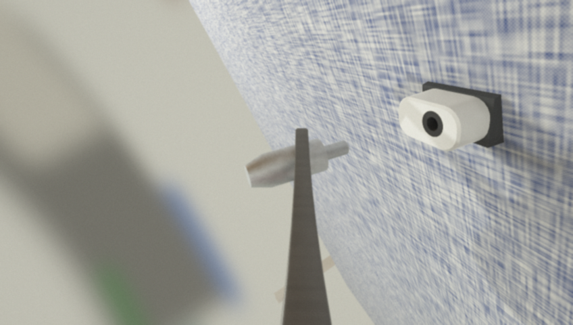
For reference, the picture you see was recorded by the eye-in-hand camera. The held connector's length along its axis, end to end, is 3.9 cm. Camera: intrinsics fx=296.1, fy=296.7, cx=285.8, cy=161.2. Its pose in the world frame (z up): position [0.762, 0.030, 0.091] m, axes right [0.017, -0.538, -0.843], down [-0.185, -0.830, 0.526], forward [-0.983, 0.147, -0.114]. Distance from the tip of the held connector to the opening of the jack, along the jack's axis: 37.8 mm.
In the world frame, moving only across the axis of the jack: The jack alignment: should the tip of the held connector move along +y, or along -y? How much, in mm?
-y, 3 mm
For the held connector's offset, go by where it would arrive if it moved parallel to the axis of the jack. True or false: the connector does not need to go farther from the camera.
True
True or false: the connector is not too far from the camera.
False
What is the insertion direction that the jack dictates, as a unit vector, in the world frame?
[-0.16, -0.20, -0.97]
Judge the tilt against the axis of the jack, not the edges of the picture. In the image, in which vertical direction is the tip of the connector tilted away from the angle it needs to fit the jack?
Down
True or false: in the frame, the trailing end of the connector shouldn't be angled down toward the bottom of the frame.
False
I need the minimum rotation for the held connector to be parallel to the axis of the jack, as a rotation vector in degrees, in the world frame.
[2, 0, 0]
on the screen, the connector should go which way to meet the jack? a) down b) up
a
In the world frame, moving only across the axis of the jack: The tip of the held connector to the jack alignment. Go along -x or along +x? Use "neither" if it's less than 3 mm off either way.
neither
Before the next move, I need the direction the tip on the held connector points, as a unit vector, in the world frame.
[-0.16, -0.24, -0.96]
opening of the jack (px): (432, 124)
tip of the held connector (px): (346, 146)
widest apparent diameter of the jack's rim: 15 px
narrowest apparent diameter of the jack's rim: 11 px
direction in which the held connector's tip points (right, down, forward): [0.93, -0.28, 0.23]
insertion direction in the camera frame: [0.92, -0.32, 0.24]
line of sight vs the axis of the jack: 49 degrees
